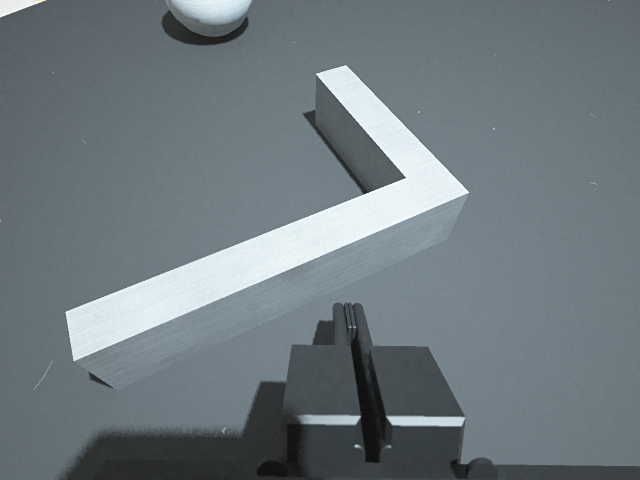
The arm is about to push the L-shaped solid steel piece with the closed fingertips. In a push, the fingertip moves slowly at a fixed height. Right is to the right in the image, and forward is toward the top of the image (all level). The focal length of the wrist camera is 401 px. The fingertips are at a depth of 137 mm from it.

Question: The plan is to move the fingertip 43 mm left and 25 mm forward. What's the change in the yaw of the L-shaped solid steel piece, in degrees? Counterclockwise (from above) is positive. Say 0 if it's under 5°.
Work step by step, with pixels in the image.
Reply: The push goes from (346, 333) to (231, 269).
In the image, it goes mostly left.
The center of mass is at (323, 216).
The push's line passes below the center of mass.
Pushing left, below the center of mass, turns it clockwise.
Answer: -19
